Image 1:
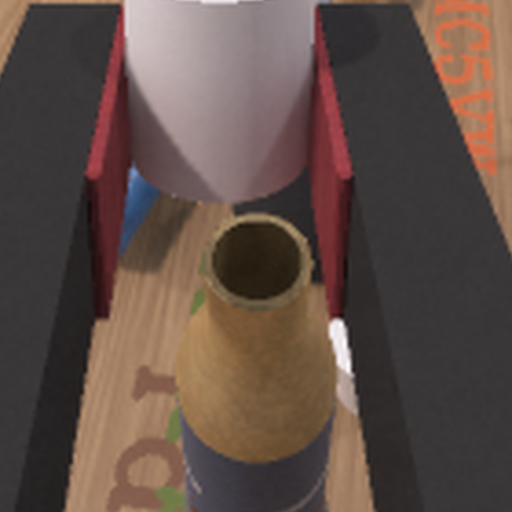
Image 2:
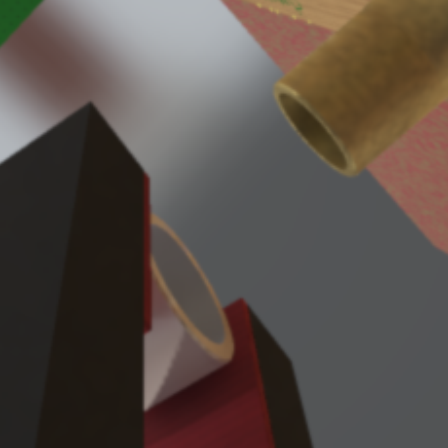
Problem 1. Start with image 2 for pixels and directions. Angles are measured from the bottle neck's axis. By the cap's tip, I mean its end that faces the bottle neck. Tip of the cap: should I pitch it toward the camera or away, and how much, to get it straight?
Away, 16°

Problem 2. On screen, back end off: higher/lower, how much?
Higher, 9°

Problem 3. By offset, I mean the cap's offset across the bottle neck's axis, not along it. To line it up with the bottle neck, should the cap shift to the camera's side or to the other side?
the camera's side

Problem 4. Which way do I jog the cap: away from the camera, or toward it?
toward

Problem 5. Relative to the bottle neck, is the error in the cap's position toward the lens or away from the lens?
Away from the lens

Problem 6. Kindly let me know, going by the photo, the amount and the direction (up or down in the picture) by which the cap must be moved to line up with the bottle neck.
Up, 4 mm
